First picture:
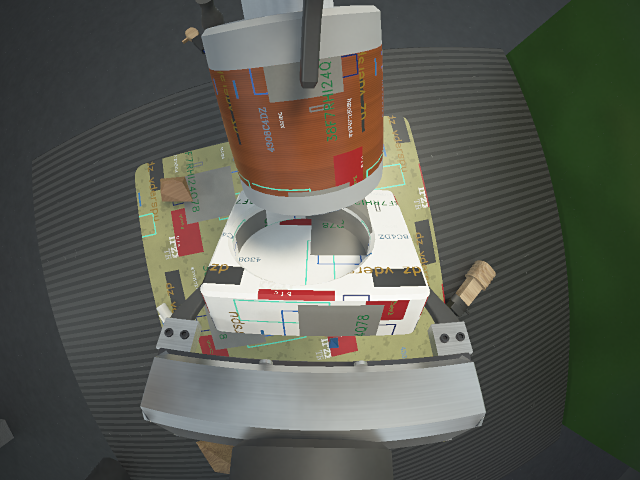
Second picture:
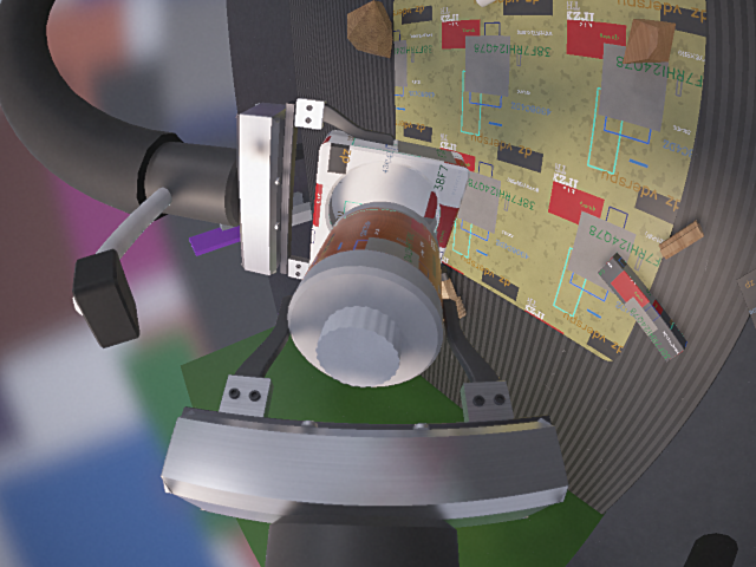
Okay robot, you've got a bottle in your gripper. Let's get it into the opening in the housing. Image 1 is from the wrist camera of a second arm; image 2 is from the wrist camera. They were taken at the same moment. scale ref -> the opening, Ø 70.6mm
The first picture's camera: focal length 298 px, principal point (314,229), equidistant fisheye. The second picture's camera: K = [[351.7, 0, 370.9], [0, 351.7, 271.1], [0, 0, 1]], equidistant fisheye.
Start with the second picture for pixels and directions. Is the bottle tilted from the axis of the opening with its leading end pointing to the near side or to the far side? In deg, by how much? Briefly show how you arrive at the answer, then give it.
If it were straight, the bottle would be seen about 36° from end-on
It's seen about 29° from end-on
Its rear end leans 36 - 29 = 7° to the near side, so its leading end points to the far side
Final answer: 7° to the far side
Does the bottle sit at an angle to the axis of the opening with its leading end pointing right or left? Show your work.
Leading end at (383,253)
50 mm back along its center line: (369,307)
If it were straight, that would be at (380,318)
The difference has a component of 10.5 px left
At about 2.26 px/mm, that's 10.5 / 2.26 = 4.6 mm
Its rear end leans asin(4.6 / 50) = 5° that way, so its leading end points right
Final answer: Right
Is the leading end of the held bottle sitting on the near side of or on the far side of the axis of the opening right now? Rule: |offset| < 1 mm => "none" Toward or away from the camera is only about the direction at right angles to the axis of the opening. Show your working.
The second picture: leading end at (383,253), opening at (383,216)
The first picture: leading end at (312,173), opening at (301,230)
Let g be the gap along the axis, d the offset away from the second picture's camera, and s the offset to the right in the second picture
s ≈ 0.6 mm
In the second picture it looks 20.4 mm out along the axis: 0.5 g + 0.87 d = 20.4
In the first picture it looks 25.7 mm out along the axis: 0.8 g + 0.04 d + 0.6 s = 25.7
Solving: g = 31.4 mm, d = 5.4 mm
Final answer: Far side
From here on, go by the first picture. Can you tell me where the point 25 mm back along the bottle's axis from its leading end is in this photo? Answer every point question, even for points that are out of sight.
(304,122)
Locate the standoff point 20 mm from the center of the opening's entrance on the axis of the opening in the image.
(300,196)
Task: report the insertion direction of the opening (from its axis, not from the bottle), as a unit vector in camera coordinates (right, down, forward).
[0.00, 0.80, 0.60]
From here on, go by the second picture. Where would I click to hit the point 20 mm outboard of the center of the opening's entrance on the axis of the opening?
(383,233)
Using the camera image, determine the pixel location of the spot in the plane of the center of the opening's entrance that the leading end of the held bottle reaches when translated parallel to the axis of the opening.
(384,224)
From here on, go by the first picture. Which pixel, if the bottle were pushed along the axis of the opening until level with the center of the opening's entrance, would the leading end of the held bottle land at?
(312,229)
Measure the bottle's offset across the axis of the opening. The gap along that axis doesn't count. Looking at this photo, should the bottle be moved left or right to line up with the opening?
It should be moved left.
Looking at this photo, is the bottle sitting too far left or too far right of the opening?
It's sitting too far right.
